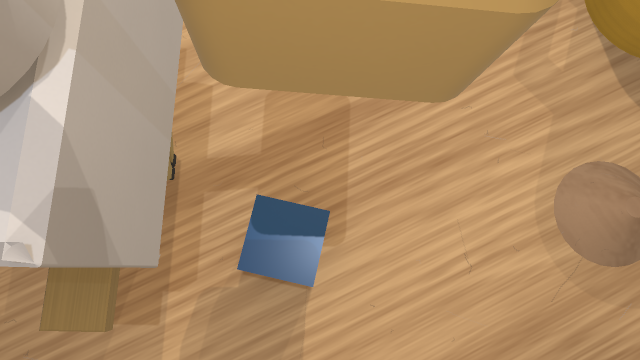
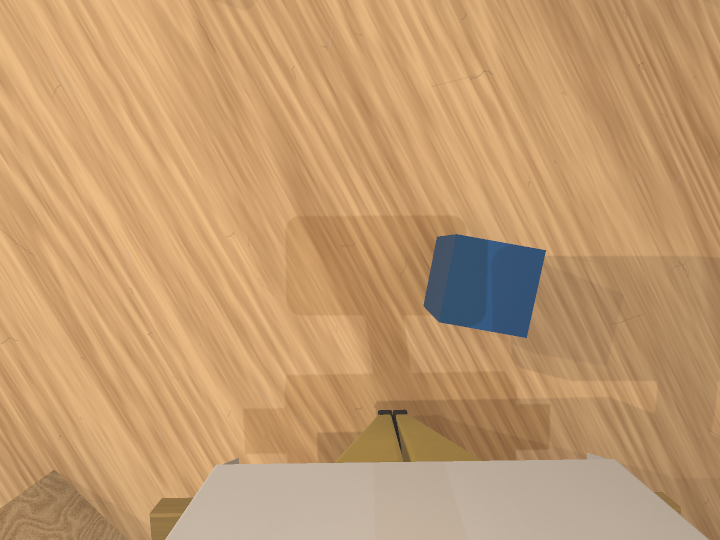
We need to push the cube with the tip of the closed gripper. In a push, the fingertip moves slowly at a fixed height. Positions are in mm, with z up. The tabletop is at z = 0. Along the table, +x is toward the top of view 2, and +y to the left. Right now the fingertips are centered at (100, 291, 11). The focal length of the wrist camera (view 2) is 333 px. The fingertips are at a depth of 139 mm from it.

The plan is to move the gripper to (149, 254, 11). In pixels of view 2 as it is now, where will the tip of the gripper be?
(483, 307)

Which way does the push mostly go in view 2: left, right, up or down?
up

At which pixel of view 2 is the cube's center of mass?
(476, 281)

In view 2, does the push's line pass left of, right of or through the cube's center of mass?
Right of it

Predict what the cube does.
It slides, and turns counterclockwise by about 10° (seen from above).

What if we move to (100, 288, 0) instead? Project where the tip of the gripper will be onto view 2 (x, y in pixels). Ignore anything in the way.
(397, 409)

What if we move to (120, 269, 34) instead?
(462, 401)

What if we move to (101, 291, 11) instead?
(392, 420)

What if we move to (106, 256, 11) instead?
(476, 409)
